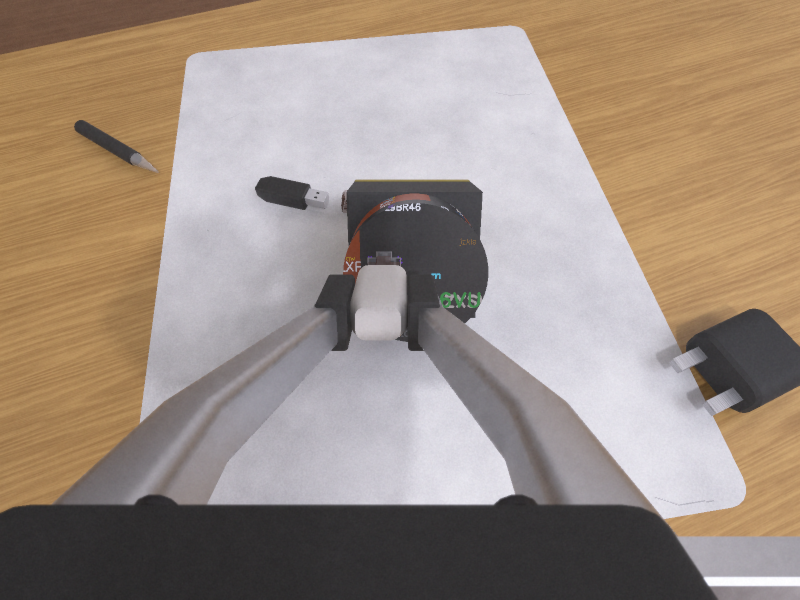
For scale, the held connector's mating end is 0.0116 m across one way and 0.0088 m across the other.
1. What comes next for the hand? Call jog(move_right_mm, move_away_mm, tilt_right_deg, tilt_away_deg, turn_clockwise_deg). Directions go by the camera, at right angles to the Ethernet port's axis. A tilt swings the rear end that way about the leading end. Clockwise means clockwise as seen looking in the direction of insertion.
jog(0.0, 0.0, 0, 0, 0)
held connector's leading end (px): [383, 270]
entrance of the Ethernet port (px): [384, 266]
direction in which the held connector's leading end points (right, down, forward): [0.00, -0.35, 0.94]
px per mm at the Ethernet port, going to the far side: 2.5
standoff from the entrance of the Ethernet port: 4.2 mm
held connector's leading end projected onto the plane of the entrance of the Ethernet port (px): [384, 266]
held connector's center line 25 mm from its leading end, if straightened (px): [381, 292]
